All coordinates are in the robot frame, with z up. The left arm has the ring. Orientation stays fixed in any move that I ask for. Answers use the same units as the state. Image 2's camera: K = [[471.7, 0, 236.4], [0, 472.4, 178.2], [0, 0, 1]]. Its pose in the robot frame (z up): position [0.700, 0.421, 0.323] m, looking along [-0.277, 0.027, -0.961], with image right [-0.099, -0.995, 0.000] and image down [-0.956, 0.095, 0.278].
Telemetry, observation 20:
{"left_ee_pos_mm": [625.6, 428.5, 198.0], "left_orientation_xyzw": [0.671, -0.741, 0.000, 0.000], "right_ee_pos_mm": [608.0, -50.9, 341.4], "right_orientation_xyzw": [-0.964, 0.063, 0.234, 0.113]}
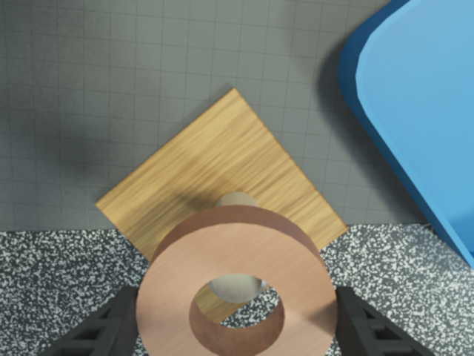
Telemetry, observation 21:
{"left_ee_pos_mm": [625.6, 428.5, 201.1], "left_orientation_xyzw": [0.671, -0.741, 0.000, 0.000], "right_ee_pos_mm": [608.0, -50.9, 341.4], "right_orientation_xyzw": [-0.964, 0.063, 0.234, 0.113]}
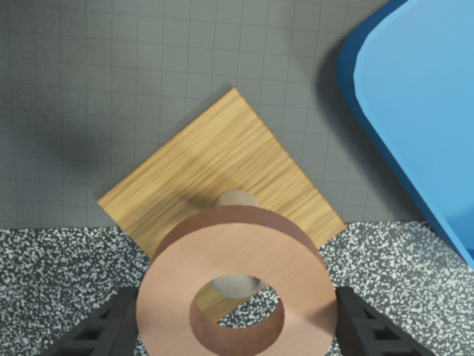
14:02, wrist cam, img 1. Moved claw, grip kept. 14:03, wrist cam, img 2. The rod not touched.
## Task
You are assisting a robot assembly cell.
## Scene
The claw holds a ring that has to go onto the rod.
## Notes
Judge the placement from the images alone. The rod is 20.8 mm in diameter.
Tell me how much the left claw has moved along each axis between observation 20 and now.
[0.0, 0.0, 3.1]
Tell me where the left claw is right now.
[625.6, 428.5, 201.1]
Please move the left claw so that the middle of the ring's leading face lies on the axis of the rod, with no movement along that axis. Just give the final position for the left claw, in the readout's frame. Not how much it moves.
[626.0, 428.4, 201.1]
